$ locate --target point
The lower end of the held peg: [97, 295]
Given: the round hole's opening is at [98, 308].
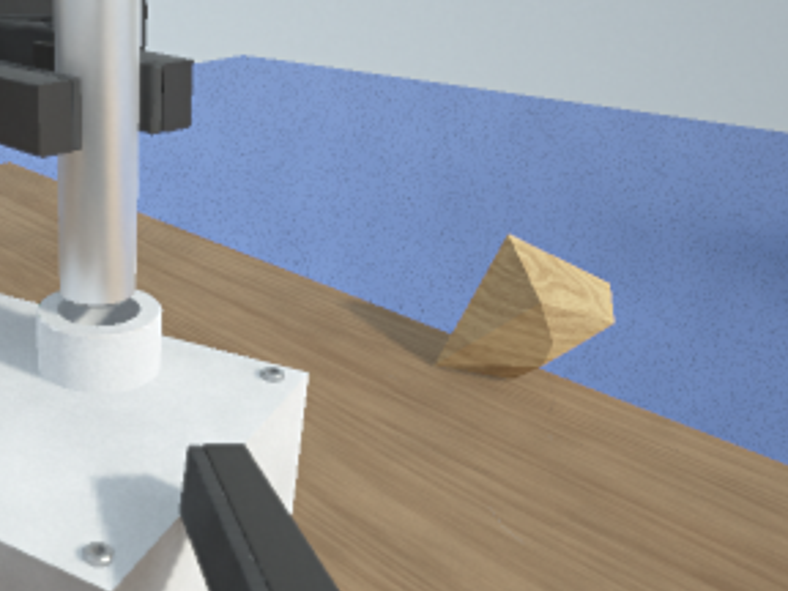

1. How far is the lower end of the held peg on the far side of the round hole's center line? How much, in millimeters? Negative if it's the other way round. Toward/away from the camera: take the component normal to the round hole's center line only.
0.3
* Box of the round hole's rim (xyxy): [57, 291, 140, 326]
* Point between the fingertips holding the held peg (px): [118, 107]
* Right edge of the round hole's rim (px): [140, 308]
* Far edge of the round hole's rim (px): [98, 291]
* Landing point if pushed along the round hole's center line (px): [97, 307]
